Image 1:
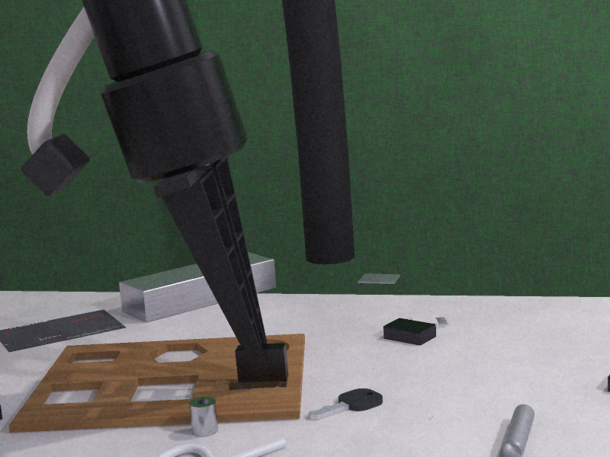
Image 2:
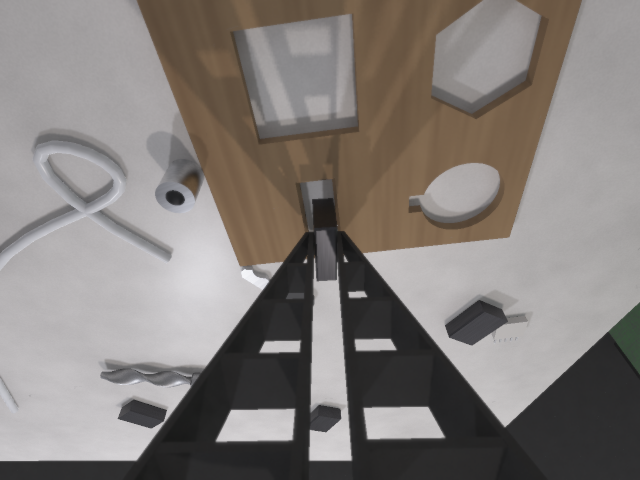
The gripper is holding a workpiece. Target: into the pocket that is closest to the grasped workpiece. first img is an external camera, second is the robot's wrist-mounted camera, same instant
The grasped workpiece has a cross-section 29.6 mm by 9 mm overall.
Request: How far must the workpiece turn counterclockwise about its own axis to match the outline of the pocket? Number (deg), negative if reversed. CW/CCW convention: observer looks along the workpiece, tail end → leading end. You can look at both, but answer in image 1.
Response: 6

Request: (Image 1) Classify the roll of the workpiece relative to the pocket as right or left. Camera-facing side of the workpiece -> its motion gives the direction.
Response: left

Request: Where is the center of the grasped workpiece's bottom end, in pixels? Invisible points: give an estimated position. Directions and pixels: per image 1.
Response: [263, 380]

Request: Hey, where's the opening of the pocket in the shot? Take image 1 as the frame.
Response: [256, 383]

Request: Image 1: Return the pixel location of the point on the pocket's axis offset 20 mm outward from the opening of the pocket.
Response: [254, 352]

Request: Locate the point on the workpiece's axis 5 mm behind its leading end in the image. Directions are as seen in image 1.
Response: [262, 372]

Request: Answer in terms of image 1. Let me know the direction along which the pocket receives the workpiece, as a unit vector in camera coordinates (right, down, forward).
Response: [0.06, 0.97, 0.23]

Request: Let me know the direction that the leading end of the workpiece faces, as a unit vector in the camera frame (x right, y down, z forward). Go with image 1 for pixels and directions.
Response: [0.09, 0.98, 0.20]

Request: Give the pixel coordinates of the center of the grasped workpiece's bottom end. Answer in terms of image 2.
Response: [323, 224]

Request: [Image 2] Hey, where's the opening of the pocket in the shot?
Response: [320, 215]

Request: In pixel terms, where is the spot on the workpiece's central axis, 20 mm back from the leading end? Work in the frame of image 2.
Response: [326, 254]

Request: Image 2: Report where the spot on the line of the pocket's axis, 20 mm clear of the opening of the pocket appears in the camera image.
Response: [321, 245]

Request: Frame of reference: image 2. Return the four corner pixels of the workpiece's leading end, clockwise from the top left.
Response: [313, 199], [331, 198], [331, 247], [316, 248]

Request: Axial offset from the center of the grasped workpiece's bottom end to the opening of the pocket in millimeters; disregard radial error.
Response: 1.7 mm

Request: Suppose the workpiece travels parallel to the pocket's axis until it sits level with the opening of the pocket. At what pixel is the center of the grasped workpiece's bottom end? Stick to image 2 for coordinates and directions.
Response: [323, 222]

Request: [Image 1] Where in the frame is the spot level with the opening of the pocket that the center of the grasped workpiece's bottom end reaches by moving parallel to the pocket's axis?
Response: [263, 382]

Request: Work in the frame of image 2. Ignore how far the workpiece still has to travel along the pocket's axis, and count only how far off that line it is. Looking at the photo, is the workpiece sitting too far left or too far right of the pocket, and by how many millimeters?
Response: Too far right, 1.0 mm

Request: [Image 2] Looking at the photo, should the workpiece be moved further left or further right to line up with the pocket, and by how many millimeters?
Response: Further left, 1.0 mm
